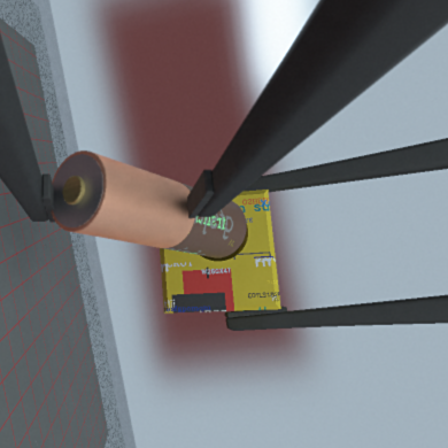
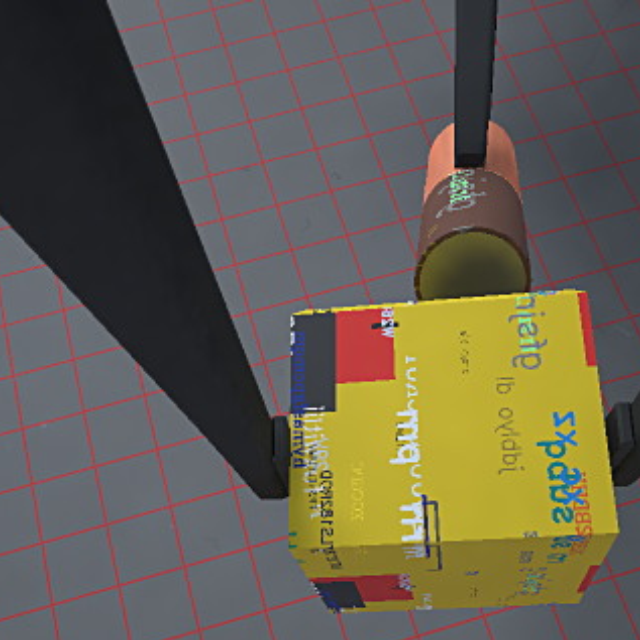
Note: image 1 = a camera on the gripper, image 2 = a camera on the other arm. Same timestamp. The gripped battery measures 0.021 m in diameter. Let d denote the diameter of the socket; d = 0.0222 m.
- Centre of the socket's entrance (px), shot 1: [217, 232]
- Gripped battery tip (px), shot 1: [218, 228]
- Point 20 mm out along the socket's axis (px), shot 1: [219, 224]
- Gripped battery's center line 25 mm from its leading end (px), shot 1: [177, 217]
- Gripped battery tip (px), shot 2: [472, 283]
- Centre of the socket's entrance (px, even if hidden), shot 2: [480, 354]
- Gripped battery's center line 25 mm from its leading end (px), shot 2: [471, 231]
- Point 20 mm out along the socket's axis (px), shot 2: [472, 257]
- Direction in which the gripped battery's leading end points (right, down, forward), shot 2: [-0.11, 0.61, -0.79]
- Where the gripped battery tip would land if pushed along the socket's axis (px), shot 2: [477, 354]
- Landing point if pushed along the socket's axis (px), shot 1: [217, 233]
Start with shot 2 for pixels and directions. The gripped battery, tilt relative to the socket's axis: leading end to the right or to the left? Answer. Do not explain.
Left
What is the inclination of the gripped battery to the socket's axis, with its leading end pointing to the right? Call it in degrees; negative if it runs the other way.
-2
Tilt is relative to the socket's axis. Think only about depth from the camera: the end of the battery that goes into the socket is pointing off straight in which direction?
Toward the camera
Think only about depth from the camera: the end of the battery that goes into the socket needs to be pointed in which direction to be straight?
Away from the camera
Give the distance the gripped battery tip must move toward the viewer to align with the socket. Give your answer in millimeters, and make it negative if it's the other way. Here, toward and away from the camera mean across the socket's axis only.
0.1
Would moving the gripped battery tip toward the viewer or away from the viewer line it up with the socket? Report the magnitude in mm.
0.1 mm toward
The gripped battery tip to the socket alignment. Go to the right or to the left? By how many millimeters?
0.5 mm right
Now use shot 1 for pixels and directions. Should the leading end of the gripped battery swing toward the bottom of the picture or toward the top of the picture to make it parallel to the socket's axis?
Up
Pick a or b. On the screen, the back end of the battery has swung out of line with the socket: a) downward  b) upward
b
